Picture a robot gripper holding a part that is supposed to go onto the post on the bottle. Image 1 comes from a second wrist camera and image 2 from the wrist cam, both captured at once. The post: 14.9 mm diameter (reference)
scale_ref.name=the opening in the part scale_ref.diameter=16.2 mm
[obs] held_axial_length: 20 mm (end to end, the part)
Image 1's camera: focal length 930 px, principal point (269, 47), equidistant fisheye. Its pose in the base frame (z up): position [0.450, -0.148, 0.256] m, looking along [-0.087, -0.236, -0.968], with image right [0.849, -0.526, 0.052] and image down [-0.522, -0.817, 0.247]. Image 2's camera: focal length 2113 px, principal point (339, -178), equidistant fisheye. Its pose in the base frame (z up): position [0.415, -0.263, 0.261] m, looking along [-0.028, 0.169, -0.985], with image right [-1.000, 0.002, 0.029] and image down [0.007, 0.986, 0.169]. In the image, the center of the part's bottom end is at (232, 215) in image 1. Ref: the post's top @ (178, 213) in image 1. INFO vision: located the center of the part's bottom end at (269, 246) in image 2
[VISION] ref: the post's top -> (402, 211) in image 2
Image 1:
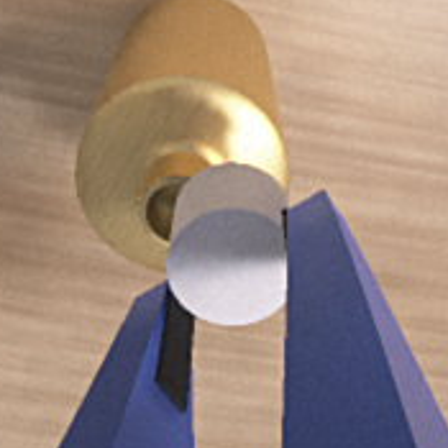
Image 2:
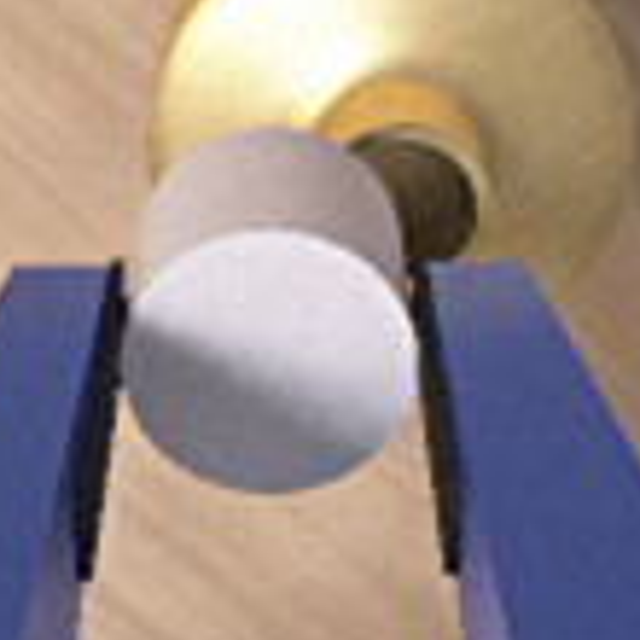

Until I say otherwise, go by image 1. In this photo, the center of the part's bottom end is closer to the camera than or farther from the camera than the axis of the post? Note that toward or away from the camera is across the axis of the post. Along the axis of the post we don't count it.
Closer
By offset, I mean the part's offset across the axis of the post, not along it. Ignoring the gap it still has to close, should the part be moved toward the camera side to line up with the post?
No
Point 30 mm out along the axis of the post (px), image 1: (171, 294)
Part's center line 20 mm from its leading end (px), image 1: (232, 267)
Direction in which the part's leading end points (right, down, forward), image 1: [-0.04, -0.22, 0.98]
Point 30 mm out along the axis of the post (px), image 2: (428, 364)
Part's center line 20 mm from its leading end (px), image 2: (268, 364)
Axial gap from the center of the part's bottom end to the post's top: 10.9 mm
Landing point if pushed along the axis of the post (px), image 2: (269, 197)
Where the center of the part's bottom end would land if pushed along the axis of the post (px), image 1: (231, 190)
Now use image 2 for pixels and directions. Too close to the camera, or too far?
Too close.
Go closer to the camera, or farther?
Farther.
